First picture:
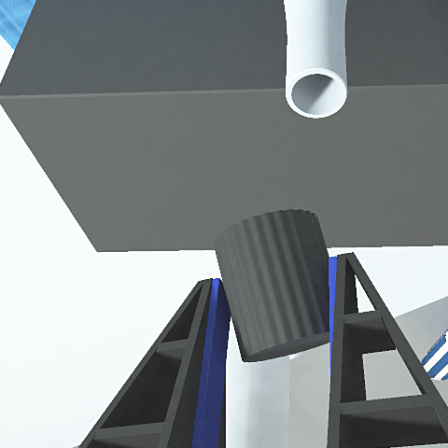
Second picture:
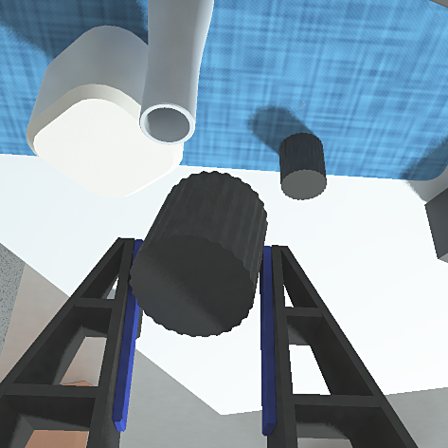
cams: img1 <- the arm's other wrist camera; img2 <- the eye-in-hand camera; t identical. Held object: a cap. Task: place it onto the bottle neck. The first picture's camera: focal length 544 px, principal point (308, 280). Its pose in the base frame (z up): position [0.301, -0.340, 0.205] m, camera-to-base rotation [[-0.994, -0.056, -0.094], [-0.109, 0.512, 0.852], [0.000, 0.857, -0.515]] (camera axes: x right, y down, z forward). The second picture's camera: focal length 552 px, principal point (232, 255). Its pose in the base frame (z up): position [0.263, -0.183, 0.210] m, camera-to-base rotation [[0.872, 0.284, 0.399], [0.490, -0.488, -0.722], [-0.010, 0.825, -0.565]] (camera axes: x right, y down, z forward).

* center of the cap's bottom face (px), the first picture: (266, 232)
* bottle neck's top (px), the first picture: (316, 95)
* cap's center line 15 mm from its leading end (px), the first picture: (287, 309)
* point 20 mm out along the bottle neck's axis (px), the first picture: (317, 169)
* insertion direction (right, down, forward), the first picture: [0.00, -0.86, 0.51]
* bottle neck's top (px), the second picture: (167, 125)
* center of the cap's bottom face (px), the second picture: (215, 219)
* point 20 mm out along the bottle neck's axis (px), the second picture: (159, 193)
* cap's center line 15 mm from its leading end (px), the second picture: (200, 263)
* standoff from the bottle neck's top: 28.8 mm
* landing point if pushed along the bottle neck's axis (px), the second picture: (219, 114)
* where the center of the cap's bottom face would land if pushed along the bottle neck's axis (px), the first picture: (271, 123)

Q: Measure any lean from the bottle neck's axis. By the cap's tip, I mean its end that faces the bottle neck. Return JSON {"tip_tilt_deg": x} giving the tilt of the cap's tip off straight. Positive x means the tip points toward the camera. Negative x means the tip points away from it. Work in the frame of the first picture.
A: {"tip_tilt_deg": 16.7}

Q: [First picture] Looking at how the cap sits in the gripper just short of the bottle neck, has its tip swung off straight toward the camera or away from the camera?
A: Its tip has swung 16.7° toward the camera.

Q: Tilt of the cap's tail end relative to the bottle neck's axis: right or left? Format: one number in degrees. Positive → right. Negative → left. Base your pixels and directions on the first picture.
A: 16.1

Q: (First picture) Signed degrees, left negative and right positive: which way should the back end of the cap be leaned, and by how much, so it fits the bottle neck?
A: -16.1°

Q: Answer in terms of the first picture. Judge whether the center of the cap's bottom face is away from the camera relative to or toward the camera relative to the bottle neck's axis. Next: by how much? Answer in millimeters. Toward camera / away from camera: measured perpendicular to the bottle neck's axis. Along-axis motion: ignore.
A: 7.8 mm away

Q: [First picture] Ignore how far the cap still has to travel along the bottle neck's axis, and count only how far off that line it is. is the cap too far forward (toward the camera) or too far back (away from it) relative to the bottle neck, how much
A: too far back, 7.8 mm
